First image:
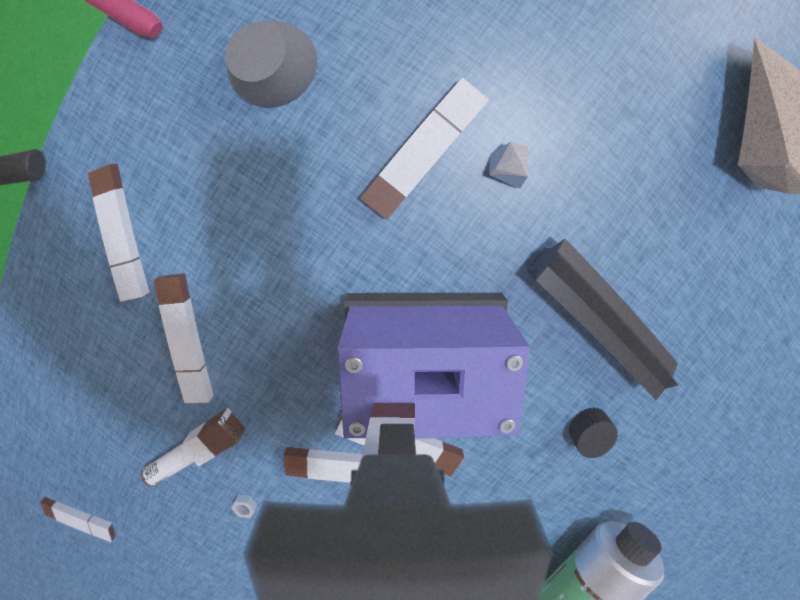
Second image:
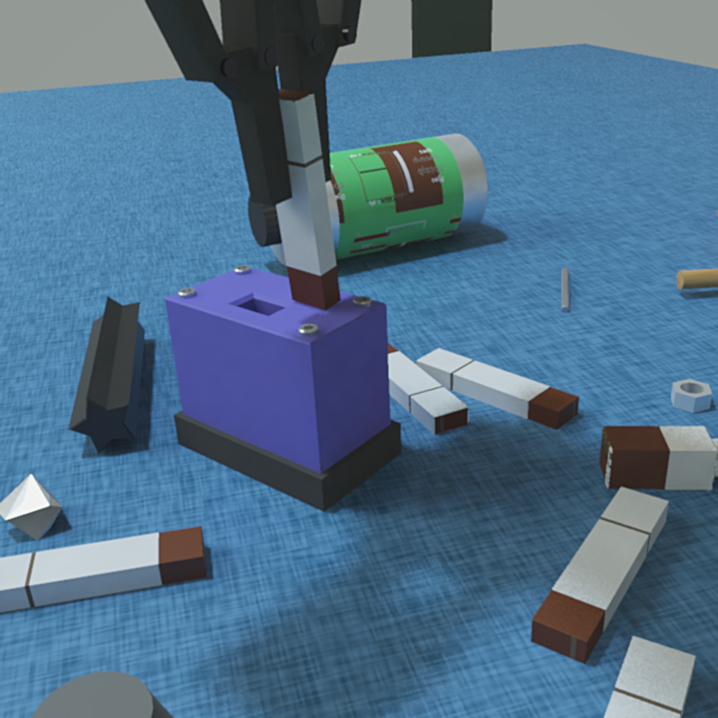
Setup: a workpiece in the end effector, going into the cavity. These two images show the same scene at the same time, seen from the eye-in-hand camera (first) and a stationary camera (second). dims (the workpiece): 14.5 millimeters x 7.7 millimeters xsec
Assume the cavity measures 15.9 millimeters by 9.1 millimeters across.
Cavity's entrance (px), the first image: (437, 385)
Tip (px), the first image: (394, 412)
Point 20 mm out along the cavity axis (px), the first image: (442, 415)
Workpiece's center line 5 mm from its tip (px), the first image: (393, 418)
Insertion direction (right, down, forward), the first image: [-0.01, -0.30, 0.95]
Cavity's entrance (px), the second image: (260, 303)
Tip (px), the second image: (316, 300)
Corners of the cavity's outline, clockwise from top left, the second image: (233, 303), (253, 294), (287, 304), (268, 313)
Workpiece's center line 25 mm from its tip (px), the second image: (305, 230)
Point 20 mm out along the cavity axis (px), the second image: (254, 245)
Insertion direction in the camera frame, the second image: [0.05, 0.89, 0.45]
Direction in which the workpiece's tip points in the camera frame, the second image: [0.10, 0.83, 0.56]
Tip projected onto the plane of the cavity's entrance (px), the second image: (316, 302)
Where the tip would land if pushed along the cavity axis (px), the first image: (394, 411)
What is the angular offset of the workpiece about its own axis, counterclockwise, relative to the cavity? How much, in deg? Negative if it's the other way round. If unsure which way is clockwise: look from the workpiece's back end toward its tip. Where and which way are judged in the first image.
0
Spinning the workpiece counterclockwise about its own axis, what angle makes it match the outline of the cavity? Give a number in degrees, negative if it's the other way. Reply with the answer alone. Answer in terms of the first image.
0
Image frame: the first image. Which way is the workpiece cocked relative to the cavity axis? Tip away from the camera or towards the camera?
Away
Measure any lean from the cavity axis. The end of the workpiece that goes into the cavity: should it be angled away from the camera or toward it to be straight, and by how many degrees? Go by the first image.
Toward the camera, 8°
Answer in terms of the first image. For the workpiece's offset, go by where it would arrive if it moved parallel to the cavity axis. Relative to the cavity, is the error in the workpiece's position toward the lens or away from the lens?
Away from the lens
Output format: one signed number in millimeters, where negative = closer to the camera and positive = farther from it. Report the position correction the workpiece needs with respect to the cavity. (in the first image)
-9.3
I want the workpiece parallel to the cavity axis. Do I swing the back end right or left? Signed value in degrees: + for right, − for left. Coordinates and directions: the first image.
1
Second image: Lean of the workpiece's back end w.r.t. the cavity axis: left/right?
Left
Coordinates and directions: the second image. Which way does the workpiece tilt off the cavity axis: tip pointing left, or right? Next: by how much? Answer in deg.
4° right
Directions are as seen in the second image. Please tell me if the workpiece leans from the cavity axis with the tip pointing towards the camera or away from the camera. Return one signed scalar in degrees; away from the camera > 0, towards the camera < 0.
7
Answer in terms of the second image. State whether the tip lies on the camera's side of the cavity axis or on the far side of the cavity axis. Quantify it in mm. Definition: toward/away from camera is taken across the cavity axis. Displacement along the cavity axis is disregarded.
3.3 mm to the camera's side
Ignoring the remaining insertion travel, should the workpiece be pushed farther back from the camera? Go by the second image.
Yes.
